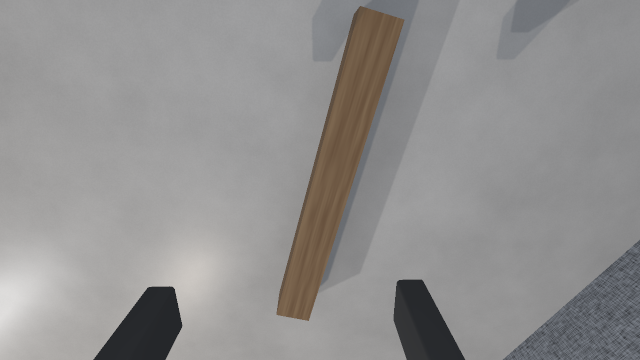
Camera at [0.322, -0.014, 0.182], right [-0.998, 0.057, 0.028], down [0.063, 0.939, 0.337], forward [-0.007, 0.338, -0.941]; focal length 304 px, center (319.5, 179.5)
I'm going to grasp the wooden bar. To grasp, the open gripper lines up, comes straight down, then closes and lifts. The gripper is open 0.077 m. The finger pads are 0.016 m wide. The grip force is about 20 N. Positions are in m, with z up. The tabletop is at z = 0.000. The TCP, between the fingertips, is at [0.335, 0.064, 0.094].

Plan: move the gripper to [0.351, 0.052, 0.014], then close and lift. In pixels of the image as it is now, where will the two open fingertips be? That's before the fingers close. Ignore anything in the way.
[203, 193] and [333, 190]

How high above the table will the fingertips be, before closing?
0.014 m

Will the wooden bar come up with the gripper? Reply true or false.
false

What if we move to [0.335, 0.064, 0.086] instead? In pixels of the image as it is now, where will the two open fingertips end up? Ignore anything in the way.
[188, 291] and [388, 285]

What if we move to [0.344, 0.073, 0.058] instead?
[195, 267] and [356, 263]

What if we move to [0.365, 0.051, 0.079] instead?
[111, 256] and [309, 251]
